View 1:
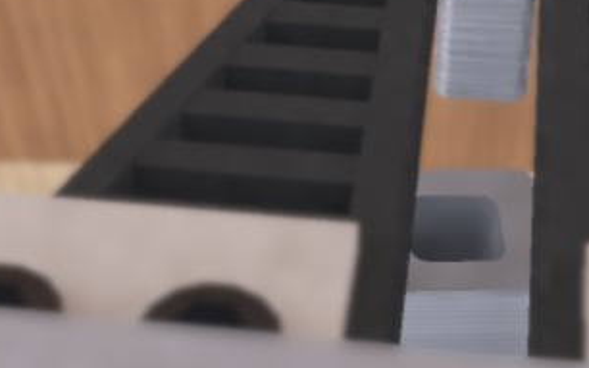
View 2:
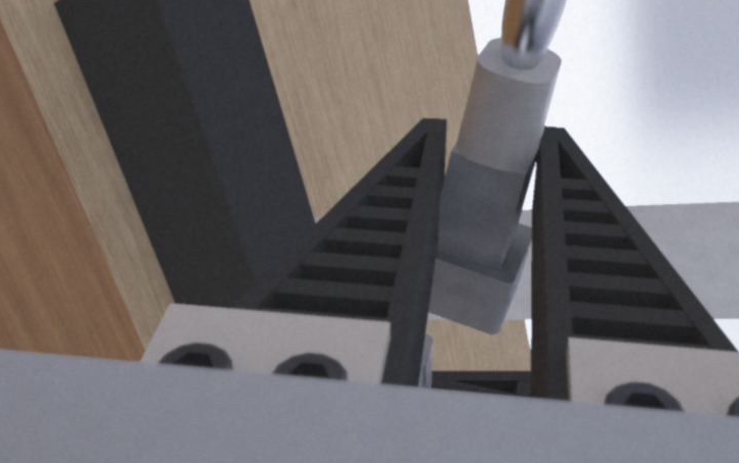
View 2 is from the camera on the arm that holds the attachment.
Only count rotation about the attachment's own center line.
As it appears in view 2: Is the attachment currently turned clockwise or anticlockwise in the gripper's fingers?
clockwise
